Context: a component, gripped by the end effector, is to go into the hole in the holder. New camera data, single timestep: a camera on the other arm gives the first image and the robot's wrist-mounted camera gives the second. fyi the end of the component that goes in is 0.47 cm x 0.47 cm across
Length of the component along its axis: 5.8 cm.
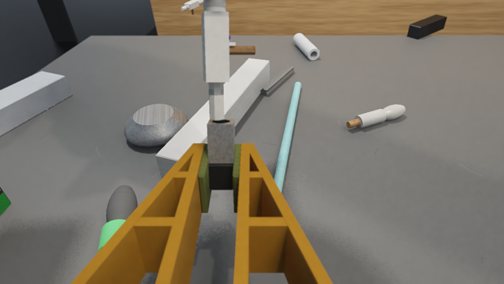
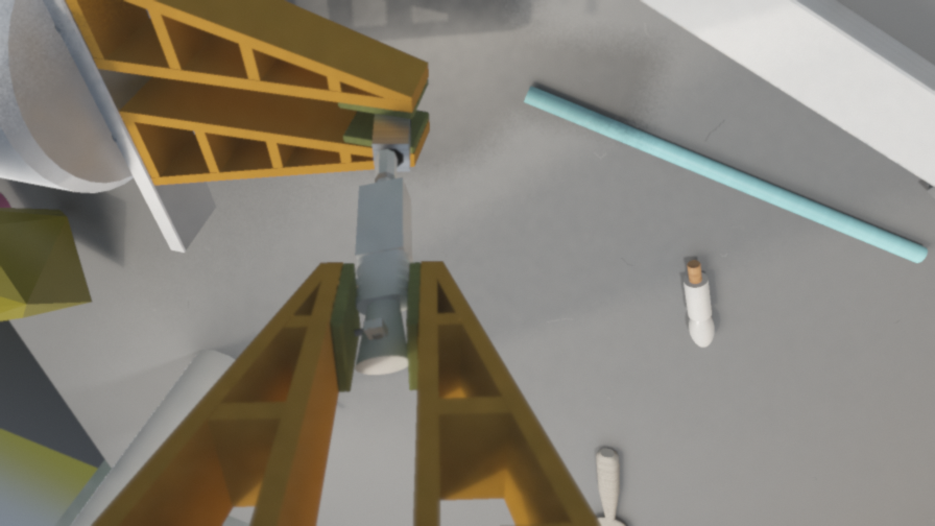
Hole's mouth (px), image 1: (221, 121)
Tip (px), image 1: (216, 118)
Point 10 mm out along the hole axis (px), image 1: (220, 91)
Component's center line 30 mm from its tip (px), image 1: (214, 24)
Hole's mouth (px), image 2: (391, 158)
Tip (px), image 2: (386, 156)
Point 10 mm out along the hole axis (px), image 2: (389, 186)
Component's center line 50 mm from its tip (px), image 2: (383, 330)
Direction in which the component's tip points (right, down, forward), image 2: [-0.07, -0.77, 0.64]
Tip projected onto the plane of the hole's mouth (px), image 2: (386, 154)
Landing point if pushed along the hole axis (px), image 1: (216, 122)
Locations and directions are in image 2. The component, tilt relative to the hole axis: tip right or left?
Left
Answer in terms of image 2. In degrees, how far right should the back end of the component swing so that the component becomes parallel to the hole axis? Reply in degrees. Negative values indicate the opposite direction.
-2
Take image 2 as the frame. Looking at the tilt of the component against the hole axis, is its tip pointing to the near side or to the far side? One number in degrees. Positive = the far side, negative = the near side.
0
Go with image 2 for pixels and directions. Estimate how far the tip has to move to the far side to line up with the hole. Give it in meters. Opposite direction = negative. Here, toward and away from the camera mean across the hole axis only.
0.0012
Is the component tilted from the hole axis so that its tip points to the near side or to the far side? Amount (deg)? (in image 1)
Near side, 2 degrees
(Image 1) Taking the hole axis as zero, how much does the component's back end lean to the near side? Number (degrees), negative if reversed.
-2
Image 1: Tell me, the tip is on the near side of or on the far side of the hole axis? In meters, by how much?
Near side, 0.0010 m
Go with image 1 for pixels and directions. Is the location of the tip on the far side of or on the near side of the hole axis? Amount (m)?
Near side, 0.0010 m
